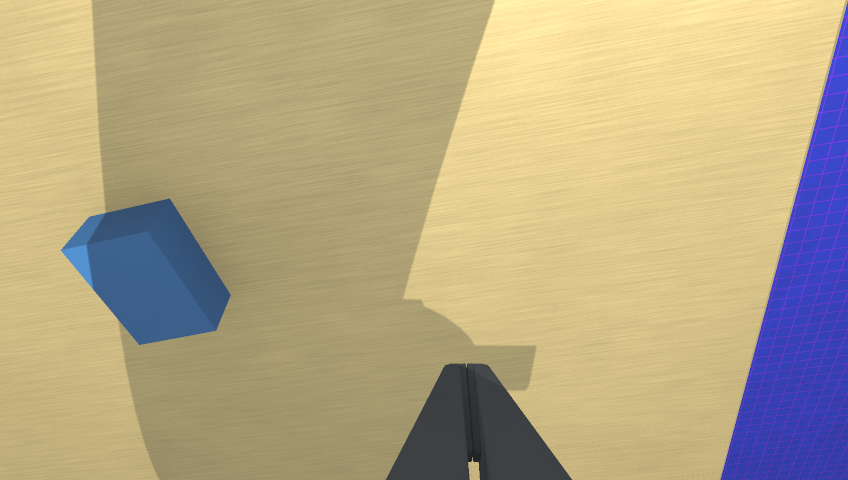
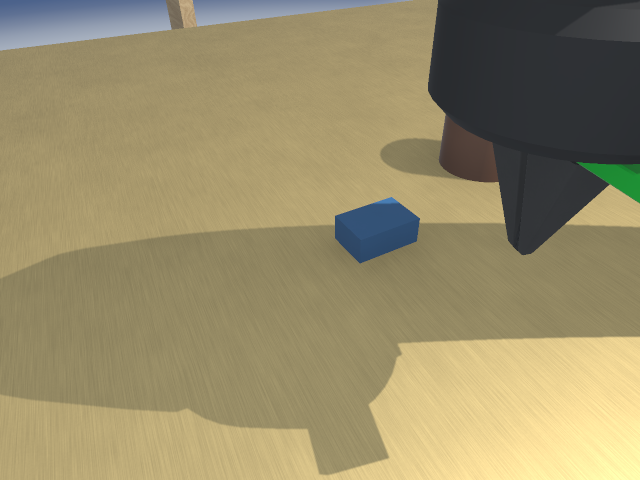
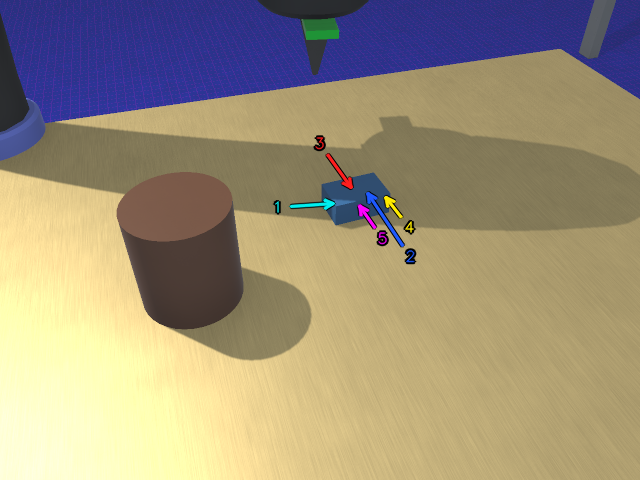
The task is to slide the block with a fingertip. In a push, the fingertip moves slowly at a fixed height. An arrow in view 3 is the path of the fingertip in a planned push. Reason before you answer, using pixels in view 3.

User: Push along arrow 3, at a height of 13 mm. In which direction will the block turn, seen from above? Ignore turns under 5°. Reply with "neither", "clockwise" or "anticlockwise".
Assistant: Center of mass: (355, 198)
Path: (327, 155) to (351, 187)
The line of the push goes through the center of mass.
That leaves almost no lever to turn it.
Answer: neither
